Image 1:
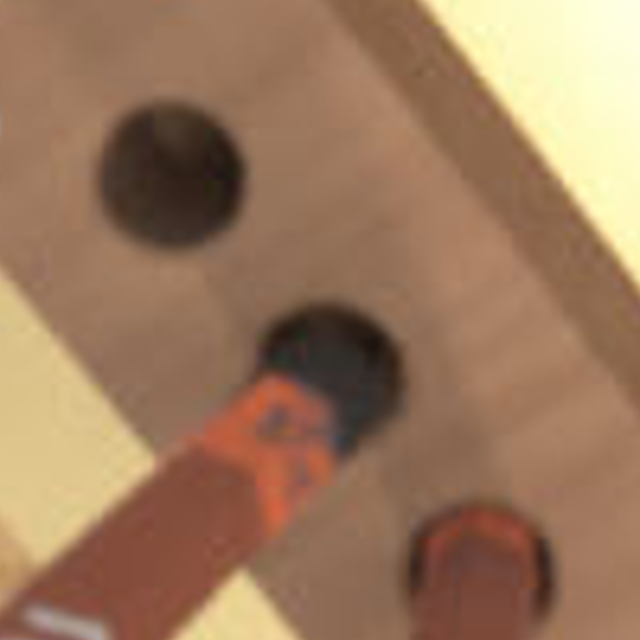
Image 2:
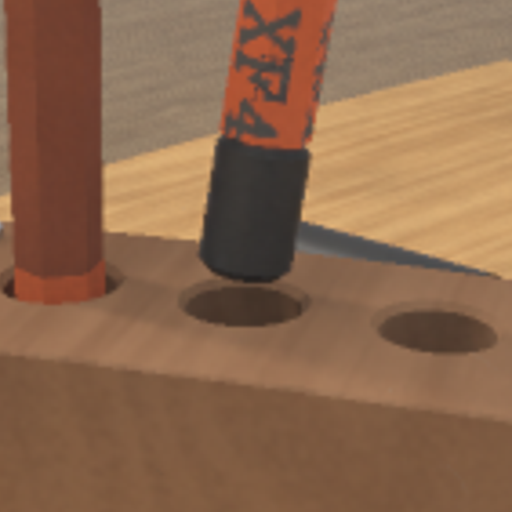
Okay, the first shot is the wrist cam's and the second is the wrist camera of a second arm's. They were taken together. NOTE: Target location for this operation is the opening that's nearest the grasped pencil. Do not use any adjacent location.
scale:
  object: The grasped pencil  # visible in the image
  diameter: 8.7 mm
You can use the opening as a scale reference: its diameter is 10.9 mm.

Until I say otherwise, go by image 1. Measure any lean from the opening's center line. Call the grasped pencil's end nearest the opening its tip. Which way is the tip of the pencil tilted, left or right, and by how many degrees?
Right, 8.7 degrees
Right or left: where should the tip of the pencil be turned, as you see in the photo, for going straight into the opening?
left
